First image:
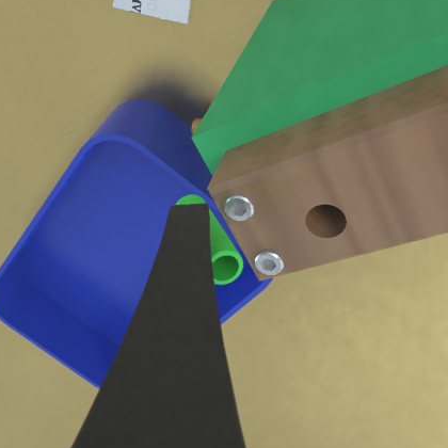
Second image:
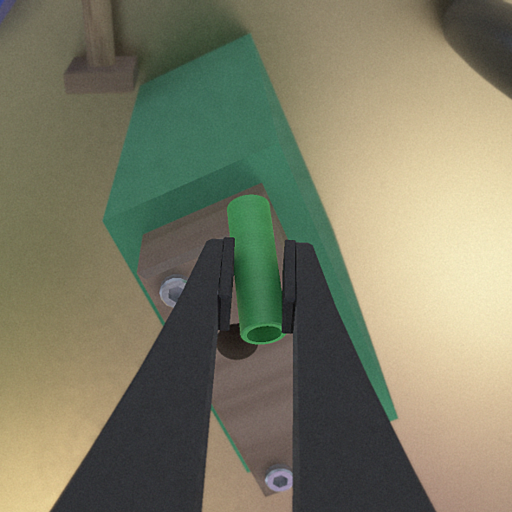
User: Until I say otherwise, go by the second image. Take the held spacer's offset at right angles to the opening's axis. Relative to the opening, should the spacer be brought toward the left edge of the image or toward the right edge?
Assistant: It should be brought toward the left edge.
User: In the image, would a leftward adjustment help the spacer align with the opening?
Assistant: Yes
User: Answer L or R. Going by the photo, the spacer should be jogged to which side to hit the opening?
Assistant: L
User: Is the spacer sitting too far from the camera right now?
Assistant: No
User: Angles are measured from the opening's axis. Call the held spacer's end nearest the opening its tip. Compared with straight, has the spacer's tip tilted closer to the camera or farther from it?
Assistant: Closer to the camera.
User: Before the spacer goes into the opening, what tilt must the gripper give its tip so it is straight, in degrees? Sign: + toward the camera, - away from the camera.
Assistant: -31.2°
